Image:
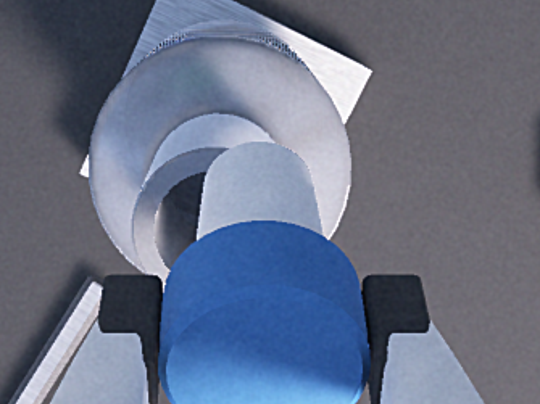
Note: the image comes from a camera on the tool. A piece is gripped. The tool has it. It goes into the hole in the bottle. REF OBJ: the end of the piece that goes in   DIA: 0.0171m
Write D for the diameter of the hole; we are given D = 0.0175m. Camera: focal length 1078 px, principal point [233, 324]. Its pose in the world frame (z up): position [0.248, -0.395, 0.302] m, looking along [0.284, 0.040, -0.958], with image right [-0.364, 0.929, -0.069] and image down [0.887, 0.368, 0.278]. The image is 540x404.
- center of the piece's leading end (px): [258, 189]
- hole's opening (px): [214, 231]
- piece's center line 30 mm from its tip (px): [262, 328]
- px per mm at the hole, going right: 7.0
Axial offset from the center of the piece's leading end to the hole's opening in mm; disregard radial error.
Unclear from nearly end-on: roughly 0 to 12 mm. A side view would help.
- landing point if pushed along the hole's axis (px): [257, 185]
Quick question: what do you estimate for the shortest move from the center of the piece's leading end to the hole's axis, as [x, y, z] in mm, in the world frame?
[8.5, -3.3, 0.2]
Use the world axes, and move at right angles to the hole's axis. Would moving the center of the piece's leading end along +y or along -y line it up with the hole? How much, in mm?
-y, 3.3 mm
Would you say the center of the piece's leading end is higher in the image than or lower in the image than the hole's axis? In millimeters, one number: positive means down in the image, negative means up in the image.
-6.7
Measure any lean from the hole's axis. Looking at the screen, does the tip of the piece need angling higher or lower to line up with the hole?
Lower
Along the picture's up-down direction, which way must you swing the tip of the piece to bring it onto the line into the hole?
Downward
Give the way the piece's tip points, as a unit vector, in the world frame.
[-0.35, -0.21, -0.91]
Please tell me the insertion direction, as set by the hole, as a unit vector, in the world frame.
[-0.01, -0.08, -1.00]
